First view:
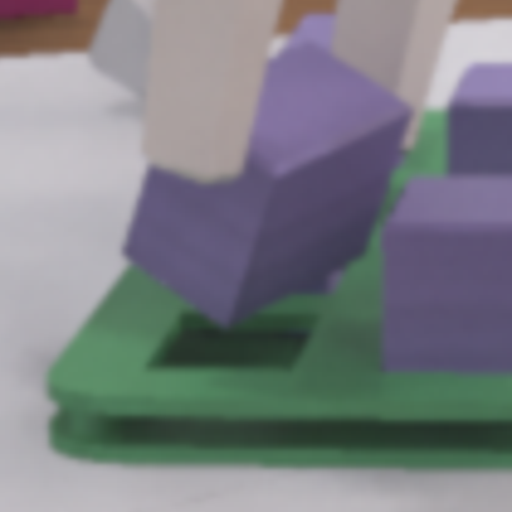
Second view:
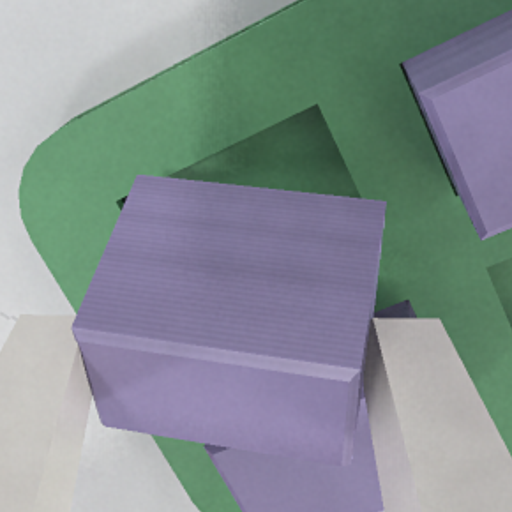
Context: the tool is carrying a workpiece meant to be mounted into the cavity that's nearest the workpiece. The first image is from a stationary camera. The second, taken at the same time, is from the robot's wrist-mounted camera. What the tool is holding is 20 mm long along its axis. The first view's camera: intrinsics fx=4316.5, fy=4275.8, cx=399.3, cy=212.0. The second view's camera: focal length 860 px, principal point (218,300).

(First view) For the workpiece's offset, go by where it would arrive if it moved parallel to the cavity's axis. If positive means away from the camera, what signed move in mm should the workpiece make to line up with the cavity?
-2.2 mm
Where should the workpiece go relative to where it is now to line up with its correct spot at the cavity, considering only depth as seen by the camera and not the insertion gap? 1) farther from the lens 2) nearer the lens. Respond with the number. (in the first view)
2
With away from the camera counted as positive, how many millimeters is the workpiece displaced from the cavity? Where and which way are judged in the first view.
2.2 mm
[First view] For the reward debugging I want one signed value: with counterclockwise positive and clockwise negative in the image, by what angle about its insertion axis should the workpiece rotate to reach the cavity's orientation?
28.1°
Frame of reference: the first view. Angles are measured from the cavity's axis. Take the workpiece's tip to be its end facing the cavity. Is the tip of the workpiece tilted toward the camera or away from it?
away
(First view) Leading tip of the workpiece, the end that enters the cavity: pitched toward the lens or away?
Away
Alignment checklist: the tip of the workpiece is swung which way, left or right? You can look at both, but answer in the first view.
left
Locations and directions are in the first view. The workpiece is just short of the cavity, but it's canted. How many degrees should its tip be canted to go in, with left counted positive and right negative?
-15.8°
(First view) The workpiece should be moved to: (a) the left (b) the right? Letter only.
a
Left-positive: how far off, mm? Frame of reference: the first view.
-0.9 mm
